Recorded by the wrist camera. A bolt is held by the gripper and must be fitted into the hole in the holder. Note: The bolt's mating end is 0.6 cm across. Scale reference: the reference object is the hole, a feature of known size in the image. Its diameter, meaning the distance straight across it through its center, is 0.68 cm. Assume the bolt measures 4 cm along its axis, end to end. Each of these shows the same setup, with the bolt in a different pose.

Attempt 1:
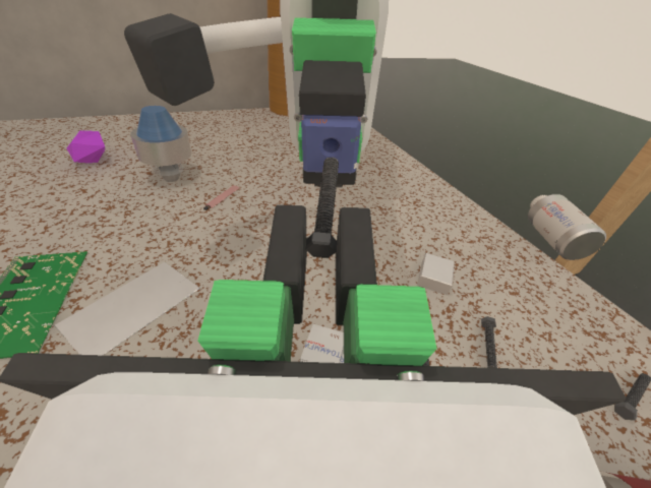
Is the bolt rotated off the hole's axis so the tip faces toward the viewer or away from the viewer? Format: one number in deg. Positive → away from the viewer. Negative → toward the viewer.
-5.2

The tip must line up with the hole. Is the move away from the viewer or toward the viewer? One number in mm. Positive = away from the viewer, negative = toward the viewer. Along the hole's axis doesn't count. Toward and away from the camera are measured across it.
0

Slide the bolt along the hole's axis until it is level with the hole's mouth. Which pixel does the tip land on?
[331, 147]

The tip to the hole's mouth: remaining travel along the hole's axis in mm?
9 mm

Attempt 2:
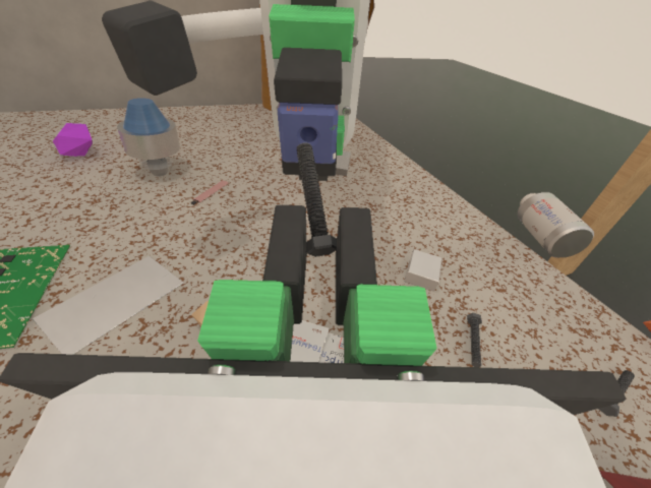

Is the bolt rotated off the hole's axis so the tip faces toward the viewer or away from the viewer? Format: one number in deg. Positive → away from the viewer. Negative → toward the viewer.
-17.3

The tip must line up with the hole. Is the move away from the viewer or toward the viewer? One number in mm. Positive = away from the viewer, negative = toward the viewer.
+4

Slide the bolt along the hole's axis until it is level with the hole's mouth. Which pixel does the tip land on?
[306, 128]

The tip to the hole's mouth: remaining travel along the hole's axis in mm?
12 mm

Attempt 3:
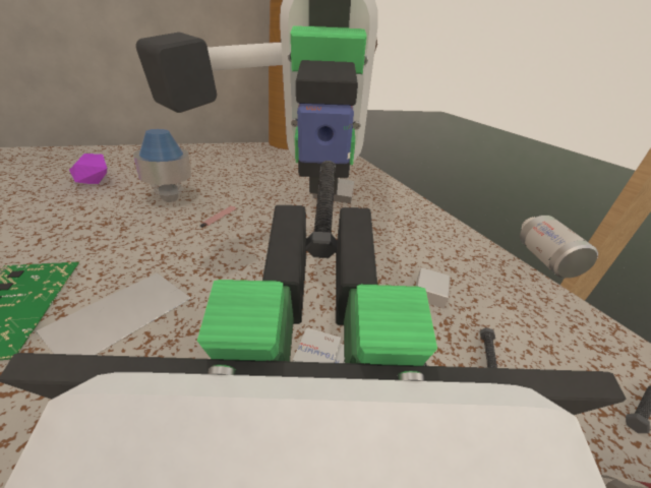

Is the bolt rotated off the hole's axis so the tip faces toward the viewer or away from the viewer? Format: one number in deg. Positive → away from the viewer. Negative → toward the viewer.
-9.9

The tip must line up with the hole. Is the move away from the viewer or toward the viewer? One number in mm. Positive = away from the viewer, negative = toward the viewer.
-4

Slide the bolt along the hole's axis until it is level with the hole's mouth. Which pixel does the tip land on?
[328, 144]

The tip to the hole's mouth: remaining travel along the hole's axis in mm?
18 mm

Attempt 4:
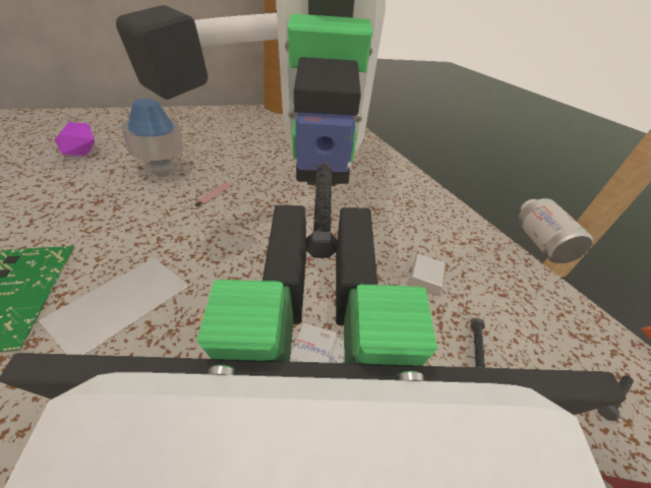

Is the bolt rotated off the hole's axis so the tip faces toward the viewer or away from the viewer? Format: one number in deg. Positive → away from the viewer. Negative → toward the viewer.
0.0

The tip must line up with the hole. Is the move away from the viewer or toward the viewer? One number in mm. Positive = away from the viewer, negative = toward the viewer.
-4

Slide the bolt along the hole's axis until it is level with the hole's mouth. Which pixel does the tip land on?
[324, 154]

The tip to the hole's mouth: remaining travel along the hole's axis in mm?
9 mm

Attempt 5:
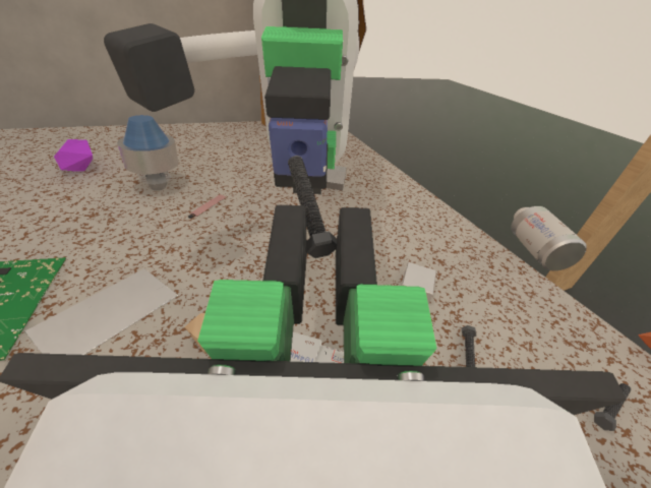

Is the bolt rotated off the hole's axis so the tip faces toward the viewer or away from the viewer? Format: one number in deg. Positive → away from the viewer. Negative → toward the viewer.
-7.4

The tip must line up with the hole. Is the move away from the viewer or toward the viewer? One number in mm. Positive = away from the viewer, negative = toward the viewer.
+2

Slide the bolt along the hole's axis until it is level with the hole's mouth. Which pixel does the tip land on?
[297, 144]

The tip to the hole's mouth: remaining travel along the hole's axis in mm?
11 mm
